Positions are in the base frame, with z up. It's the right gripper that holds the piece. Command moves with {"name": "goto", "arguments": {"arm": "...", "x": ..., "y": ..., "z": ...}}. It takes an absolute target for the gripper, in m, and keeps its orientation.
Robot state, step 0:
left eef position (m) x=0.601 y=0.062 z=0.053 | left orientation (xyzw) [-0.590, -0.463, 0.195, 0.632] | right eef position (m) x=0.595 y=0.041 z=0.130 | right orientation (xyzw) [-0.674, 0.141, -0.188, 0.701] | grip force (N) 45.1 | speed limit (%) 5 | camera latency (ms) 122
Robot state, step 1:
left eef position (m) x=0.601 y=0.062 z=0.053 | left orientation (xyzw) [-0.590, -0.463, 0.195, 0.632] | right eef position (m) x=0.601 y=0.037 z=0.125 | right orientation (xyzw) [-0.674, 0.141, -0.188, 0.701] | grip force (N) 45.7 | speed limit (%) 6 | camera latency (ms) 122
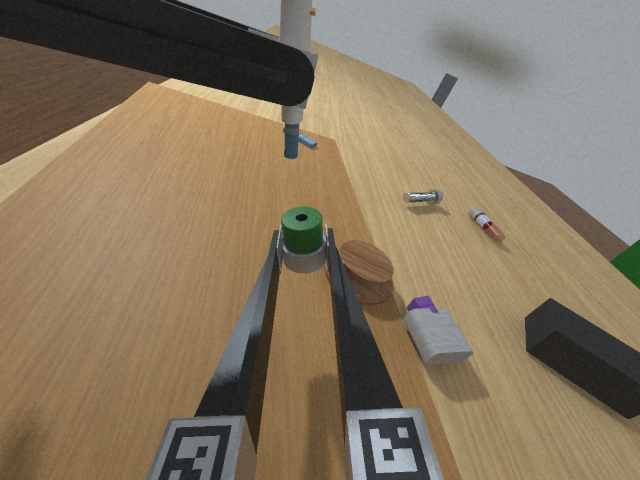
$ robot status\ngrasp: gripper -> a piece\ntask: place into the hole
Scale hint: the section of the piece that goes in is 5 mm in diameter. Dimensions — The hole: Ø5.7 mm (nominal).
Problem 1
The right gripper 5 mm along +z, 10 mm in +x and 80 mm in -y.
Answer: {"name": "goto", "arguments": {"arm": "right", "x": 0.611, "y": -0.043, "z": 0.130}}
